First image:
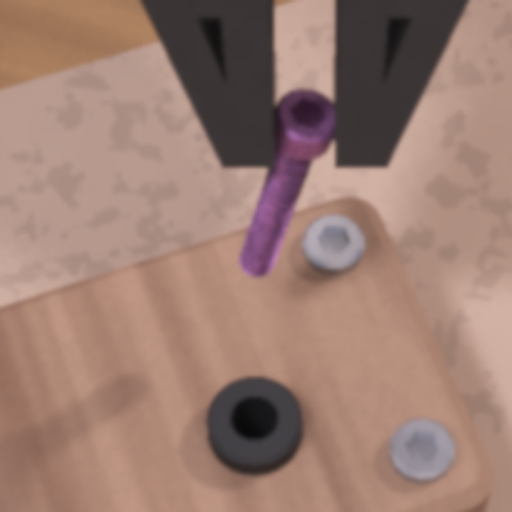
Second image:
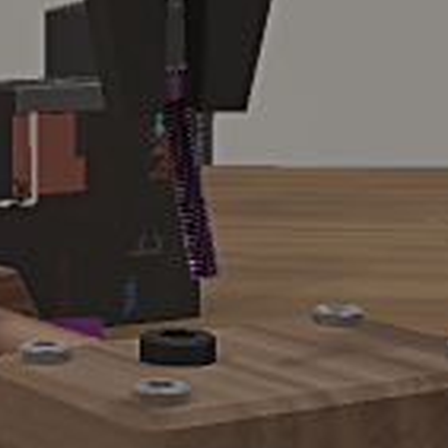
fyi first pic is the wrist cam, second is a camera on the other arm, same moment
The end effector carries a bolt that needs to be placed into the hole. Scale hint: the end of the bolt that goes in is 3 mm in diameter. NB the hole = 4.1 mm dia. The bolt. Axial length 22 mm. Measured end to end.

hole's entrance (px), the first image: (254, 418)
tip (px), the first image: (256, 262)
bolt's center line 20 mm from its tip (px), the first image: (304, 125)
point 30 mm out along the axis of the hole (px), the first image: (242, 239)
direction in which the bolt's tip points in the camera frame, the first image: [-0.20, 0.43, 0.88]
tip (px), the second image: (205, 276)
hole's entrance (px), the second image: (178, 334)
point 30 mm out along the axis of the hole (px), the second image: (181, 57)
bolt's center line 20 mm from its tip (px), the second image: (170, 85)
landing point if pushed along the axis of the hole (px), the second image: (204, 355)
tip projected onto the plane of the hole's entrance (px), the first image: (258, 308)

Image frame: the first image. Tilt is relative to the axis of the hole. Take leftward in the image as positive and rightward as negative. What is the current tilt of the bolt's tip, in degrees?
11°

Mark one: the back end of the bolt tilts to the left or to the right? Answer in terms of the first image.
right

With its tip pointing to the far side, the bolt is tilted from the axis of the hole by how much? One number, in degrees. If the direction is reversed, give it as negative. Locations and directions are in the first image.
0

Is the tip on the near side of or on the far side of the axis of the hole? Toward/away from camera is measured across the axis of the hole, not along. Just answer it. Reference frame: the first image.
far side

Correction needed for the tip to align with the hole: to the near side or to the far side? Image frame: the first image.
near side
